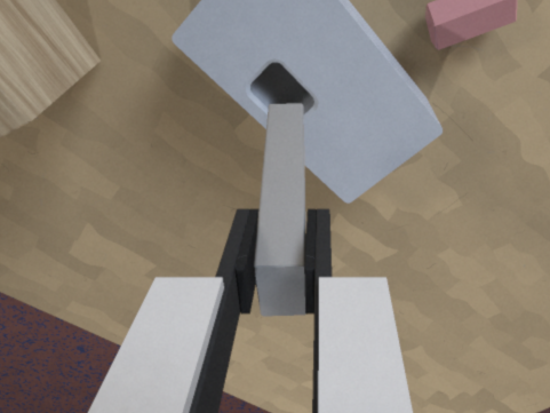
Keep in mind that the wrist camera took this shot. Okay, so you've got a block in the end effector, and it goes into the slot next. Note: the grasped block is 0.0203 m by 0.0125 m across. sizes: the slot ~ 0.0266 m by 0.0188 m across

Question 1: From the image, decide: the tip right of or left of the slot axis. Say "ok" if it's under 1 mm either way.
right
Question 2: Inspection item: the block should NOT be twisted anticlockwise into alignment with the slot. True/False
False
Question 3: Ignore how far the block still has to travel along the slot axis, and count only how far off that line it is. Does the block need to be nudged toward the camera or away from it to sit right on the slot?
Away from it
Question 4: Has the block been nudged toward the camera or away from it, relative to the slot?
Toward it
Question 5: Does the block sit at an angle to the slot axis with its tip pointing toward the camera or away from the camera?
toward
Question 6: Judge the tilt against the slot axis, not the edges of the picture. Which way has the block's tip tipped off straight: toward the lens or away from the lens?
Toward the lens, by 6°.
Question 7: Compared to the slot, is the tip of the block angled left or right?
Left.
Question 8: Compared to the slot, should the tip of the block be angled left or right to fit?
Right.
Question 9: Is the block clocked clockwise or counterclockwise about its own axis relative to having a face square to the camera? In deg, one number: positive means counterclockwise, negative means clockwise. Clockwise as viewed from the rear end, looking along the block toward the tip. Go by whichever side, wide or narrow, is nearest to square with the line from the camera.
4
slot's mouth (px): (282, 96)
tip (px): (287, 128)
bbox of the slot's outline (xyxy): [245, 59, 318, 130]
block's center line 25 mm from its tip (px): (285, 168)
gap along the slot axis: 4.08 cm
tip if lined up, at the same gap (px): (276, 137)
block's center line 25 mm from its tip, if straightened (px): (284, 161)
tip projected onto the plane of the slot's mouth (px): (291, 88)
